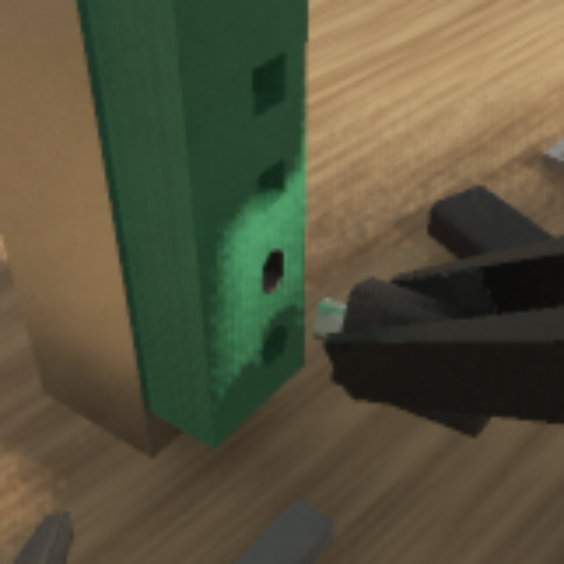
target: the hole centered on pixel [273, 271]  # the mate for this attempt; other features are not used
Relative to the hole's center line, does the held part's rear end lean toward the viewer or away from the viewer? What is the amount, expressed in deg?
away, 5 deg
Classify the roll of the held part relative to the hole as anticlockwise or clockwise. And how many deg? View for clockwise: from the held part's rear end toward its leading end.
Can't tell exactly from this view: somewhere between 43 deg clockwise and 5 deg clockwise. I'd look again from closer, or from another side.
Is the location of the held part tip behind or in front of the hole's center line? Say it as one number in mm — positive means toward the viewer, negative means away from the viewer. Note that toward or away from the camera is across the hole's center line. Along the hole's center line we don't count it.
-6.1
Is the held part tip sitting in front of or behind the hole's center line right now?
behind
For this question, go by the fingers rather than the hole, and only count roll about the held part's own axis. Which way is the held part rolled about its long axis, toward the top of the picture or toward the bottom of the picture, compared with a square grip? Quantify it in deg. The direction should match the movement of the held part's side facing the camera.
Can't tell exactly from this view: somewhere between 56 deg up and 18 deg up. A closer look or another angle would help.
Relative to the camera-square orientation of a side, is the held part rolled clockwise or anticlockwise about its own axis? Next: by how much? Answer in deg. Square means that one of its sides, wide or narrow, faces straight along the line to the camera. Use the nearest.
Hard to tell from this view: probably between 13 deg anticlockwise and 51 deg anticlockwise. I'd look again from closer, or from another side.
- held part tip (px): (320, 318)
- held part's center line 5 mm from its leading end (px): (343, 326)
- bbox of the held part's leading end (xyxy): [312, 299, 327, 337]
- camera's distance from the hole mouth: 17.3 cm
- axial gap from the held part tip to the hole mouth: 10.1 mm
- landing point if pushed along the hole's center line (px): (278, 298)
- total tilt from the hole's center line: 7 deg
